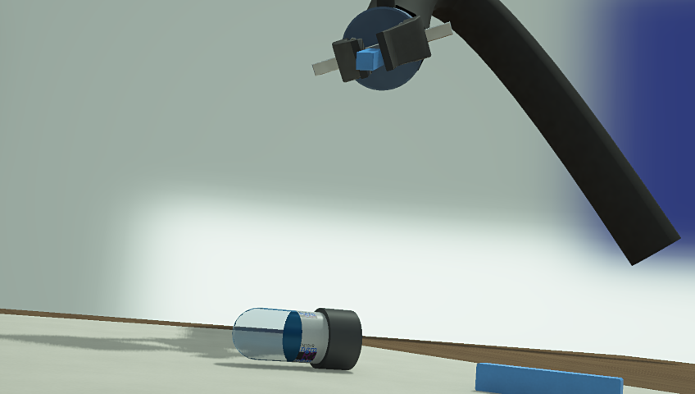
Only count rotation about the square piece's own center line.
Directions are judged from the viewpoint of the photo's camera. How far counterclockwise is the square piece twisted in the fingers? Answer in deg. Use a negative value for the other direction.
-18.5
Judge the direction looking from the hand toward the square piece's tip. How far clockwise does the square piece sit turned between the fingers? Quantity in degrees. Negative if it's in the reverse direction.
-18.5
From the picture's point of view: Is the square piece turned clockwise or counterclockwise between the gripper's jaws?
Clockwise
